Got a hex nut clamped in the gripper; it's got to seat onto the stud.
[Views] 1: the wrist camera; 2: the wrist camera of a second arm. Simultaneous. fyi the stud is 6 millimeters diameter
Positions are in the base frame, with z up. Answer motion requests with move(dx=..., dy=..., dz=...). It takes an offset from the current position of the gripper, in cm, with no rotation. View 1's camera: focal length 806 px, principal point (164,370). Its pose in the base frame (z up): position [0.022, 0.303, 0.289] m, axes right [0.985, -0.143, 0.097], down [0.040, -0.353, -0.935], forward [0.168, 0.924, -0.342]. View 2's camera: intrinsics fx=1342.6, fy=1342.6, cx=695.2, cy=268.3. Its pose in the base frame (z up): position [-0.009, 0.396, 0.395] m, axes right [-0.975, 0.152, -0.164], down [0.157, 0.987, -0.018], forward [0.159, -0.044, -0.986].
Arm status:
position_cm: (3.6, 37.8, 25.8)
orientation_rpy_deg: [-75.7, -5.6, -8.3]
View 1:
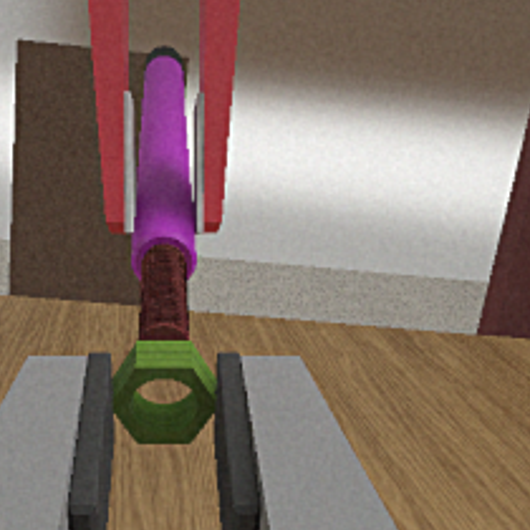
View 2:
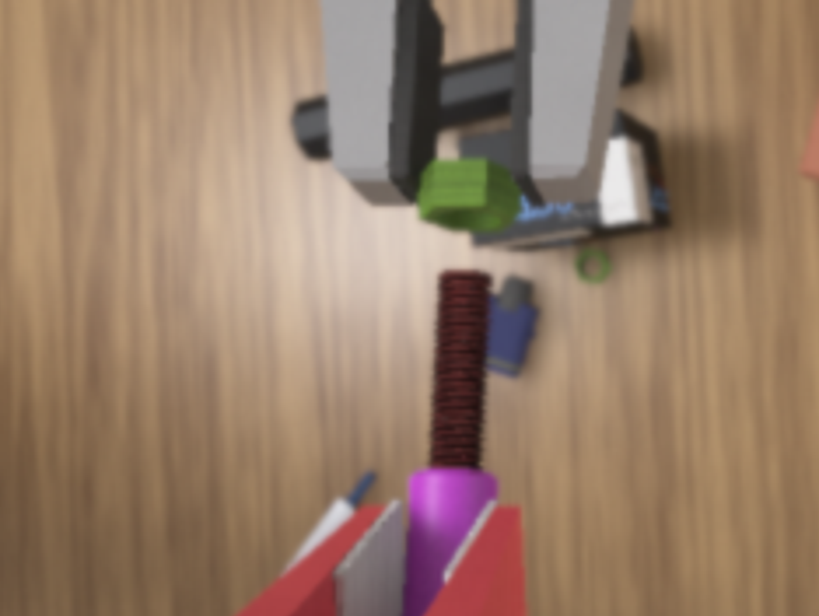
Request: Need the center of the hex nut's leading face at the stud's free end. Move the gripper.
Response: move(dx=0.1, dy=0.6, dz=0.1)

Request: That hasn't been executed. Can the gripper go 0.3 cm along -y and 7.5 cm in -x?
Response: move(dx=-7.5, dy=-0.3, dz=0.0)
